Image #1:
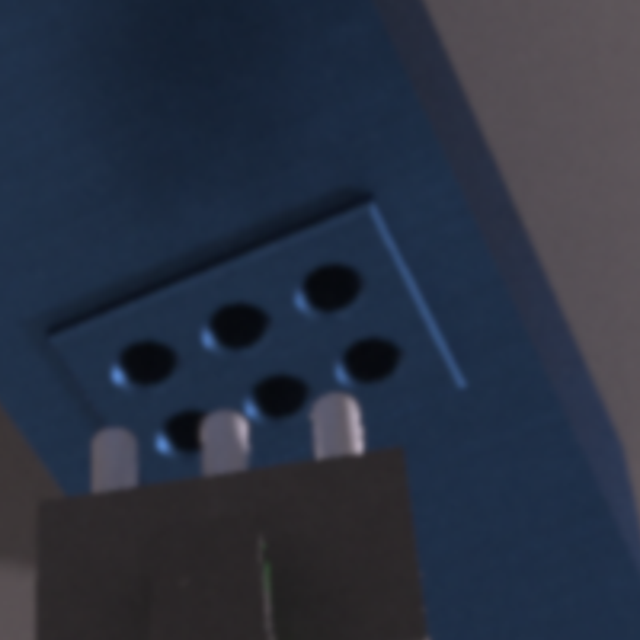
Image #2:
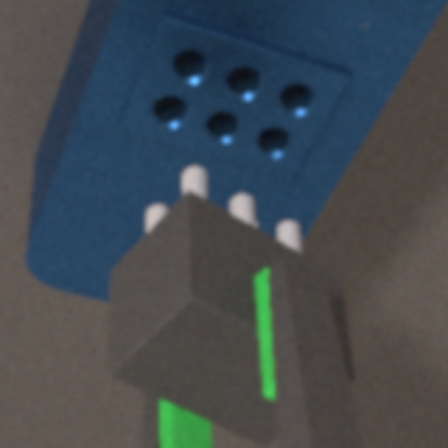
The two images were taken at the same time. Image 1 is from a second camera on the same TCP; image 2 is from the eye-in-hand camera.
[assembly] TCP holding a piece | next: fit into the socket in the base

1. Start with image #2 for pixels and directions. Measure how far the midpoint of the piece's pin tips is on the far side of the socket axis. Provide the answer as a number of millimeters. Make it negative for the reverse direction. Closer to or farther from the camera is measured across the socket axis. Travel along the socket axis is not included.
6
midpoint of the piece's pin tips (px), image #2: [223, 221]
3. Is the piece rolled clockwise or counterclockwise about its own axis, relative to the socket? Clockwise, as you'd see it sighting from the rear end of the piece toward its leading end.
clockwise
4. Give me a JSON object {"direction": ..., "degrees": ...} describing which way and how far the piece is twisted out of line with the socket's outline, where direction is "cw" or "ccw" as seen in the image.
{"direction": "cw", "degrees": 16}
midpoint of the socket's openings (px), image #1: [258, 366]
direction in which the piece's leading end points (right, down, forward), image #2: [-0.01, -0.78, 0.62]
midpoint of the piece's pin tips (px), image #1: [232, 469]
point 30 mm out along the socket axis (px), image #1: [278, 636]
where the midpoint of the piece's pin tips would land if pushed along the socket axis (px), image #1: [223, 314]
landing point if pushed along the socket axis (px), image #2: [219, 138]
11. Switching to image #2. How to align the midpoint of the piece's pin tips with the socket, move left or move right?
right
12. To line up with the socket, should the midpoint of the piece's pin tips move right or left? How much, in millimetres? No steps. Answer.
right, 2 mm
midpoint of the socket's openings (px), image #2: [232, 105]
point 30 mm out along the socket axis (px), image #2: [242, 252]
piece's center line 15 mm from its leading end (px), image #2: [227, 301]
